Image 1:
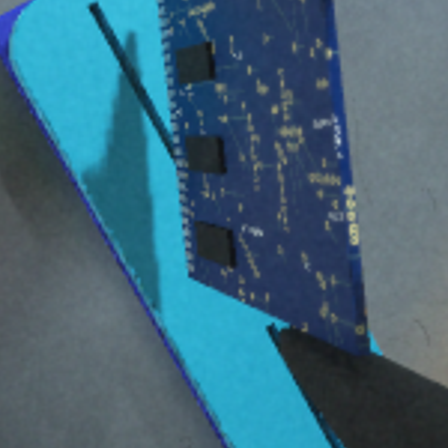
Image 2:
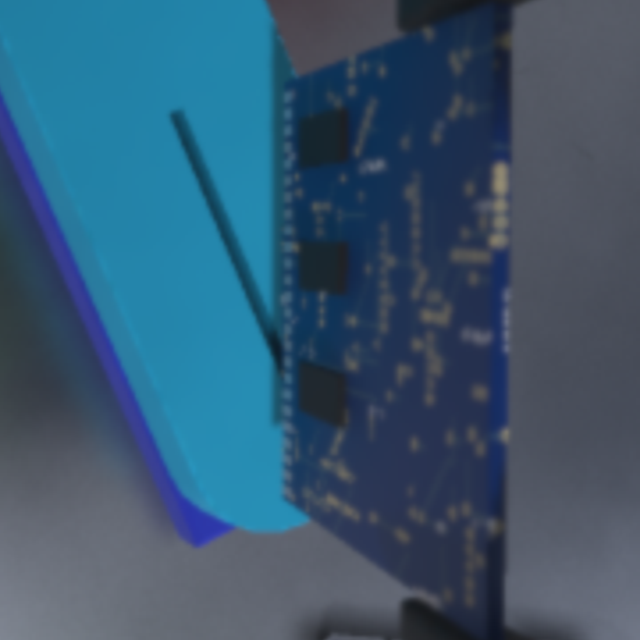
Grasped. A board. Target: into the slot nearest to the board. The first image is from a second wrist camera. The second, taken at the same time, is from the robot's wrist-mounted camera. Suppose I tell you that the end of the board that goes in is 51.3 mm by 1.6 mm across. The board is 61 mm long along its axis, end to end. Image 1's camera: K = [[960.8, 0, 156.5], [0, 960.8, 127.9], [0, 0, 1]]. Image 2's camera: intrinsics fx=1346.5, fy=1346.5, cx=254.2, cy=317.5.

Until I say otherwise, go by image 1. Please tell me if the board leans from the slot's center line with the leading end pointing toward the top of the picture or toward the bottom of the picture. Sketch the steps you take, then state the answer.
Leading end at (175, 129)
50 mm back along its center line: (299, 129)
If it were straight, that would be at (267, 154)
The difference has a component of 23.6 px toward the top of the picture
At about 8.16 px/mm, that's 23.6 / 8.16 = 2.9 mm
Its back end leans asin(2.9 / 50) = 3° that way, so its leading end points toward the bottom of the picture
Final answer: down

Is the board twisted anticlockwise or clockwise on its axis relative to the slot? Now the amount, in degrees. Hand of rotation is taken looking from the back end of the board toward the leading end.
23° clockwise

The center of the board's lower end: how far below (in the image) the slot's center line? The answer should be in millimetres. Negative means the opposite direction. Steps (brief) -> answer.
Leading end at (175, 129), slot at (159, 125)
Gap along the axis ≈ 13.7 mm
Pushed straight in, it lands at (159, 125)
Its miss has a component of 0.4 px toward the top of the picture
Scale that way ≈ 5.35 px/mm
Offset = 0.4 / 5.35 = 0.1 mm
Final answer: -0.1

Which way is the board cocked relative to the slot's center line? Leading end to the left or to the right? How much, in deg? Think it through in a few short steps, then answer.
Leading end at (175, 129)
50 mm back along its center line: (299, 129)
If it were straight, that would be at (267, 154)
The difference has a component of 32.7 px to the right
At about 7.79 px/mm, that's 32.7 / 7.79 = 4.2 mm
Its back end leans asin(4.2 / 50) = 5° that way, so its leading end points to the left
Final answer: 5° left
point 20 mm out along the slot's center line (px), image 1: (184, 132)
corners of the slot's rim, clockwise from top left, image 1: (87, 6), (97, 1), (227, 239), (219, 244)
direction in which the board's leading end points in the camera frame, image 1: [-0.29, 0.00, 0.96]
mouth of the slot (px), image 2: (252, 292)
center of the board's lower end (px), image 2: (289, 292)
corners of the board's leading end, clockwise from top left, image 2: (283, 87), (295, 87), (295, 493), (282, 493)
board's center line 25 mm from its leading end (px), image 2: (354, 303)
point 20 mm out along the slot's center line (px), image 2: (308, 291)
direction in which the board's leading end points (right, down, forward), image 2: [-0.25, -0.06, 0.97]
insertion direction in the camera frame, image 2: [-0.34, -0.01, 0.94]
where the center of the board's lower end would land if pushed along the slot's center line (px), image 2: (252, 292)

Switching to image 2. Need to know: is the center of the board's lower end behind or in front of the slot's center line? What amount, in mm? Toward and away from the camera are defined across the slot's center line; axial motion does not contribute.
0.0 mm

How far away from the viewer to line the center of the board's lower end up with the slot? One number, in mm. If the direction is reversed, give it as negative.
0.0
